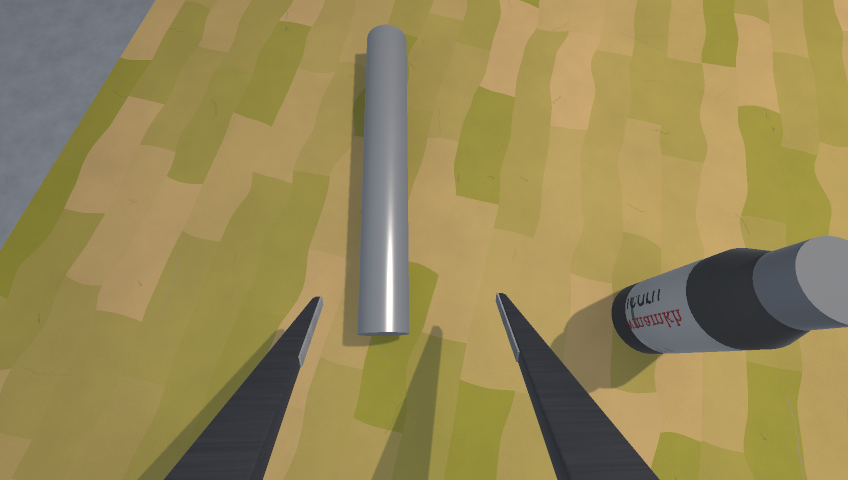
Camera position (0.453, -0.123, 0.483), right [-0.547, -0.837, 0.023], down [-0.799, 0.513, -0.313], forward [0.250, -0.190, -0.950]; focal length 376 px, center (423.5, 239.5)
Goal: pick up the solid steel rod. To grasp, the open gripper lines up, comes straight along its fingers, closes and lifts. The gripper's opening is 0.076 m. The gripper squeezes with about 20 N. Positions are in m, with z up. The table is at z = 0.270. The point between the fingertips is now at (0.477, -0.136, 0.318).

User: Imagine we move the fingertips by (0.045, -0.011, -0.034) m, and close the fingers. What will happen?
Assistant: It swings in the fingers, since they grip too far from its center of mass.

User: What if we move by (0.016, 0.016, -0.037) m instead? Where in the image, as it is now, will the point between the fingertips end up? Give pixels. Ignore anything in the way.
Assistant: (369, 300)

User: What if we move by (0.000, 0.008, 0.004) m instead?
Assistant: (393, 307)
